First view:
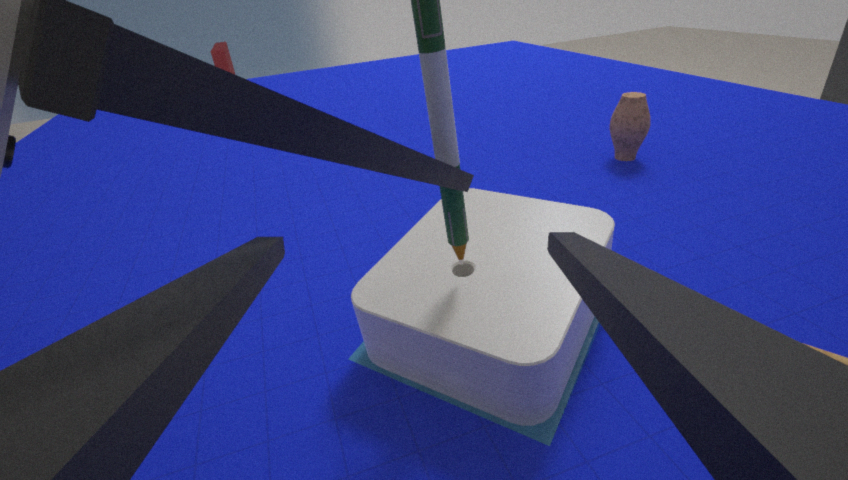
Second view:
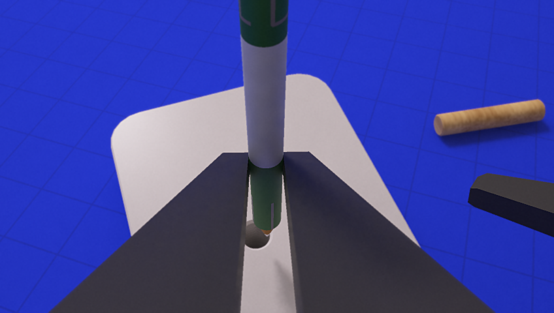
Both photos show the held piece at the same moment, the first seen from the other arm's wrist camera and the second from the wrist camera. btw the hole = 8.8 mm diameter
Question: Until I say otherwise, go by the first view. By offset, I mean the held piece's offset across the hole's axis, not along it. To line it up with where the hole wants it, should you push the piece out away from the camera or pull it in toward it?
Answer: Push out
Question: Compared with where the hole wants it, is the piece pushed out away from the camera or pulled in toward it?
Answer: Pulled in
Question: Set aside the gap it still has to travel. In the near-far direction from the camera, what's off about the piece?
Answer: It's too near the camera.
